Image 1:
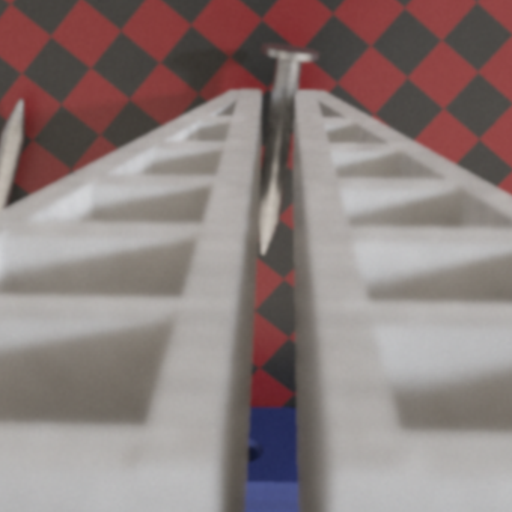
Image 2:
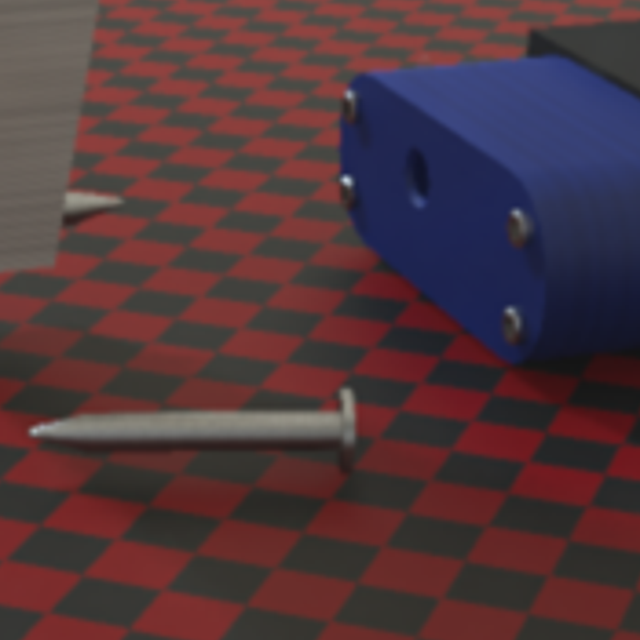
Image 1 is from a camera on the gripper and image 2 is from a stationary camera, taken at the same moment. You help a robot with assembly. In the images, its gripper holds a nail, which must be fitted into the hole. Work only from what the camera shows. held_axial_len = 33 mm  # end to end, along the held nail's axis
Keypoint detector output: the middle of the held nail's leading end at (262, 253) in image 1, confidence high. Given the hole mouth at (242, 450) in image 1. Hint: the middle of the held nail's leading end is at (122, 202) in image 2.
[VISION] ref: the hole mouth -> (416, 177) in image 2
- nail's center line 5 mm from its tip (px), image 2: (80, 207)
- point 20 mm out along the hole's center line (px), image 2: (260, 192)
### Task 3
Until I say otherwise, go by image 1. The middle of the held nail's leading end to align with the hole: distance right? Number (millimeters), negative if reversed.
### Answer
-3.2
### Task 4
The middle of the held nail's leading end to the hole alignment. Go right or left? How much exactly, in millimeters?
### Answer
3.2 mm left
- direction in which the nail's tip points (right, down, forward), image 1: [-0.13, 0.96, 0.25]
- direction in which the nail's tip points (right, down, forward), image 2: [0.98, -0.13, 0.16]
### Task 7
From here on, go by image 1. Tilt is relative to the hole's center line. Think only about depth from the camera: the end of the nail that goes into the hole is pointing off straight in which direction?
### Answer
Toward the camera
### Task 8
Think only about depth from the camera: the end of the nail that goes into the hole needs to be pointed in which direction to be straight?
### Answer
Away from the camera
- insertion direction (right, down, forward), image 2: [0.95, -0.11, 0.30]
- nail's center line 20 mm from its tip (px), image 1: (279, 131)
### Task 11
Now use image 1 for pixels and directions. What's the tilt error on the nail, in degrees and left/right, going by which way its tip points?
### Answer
7° left
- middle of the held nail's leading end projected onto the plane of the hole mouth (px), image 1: (260, 448)
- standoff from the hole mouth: 36.0 mm
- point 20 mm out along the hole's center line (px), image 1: (242, 345)
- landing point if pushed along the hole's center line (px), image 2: (406, 173)
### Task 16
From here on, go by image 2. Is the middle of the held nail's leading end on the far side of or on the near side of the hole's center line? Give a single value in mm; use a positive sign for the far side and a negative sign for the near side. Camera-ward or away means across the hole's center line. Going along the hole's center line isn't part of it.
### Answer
3.2
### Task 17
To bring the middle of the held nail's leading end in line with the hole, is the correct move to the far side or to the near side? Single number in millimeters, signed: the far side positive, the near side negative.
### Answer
-3.2
